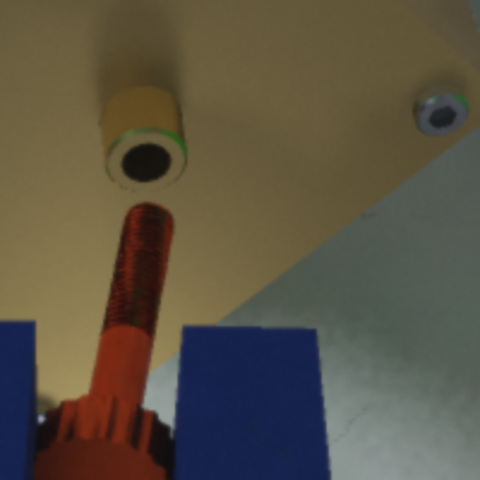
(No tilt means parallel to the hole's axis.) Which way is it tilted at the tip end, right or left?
right

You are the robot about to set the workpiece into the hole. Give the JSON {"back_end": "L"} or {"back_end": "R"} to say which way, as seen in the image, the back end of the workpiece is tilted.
{"back_end": "L"}

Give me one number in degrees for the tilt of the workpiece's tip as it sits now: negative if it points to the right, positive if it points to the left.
-12°

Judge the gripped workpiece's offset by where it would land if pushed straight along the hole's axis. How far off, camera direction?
3.7 mm too close to the camera.

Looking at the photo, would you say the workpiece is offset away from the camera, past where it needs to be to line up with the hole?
No

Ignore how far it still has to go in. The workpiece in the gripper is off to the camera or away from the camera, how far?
To the camera, 3.7 mm.

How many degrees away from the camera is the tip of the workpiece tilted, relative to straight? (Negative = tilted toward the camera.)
4°

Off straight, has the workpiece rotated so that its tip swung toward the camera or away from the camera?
Away from the camera
